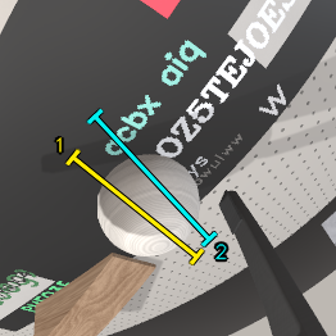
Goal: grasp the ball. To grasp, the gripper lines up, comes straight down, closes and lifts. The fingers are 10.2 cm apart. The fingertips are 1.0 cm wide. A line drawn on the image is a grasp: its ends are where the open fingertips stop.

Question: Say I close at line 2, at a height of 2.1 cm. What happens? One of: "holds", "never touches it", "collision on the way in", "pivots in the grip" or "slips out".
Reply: holds
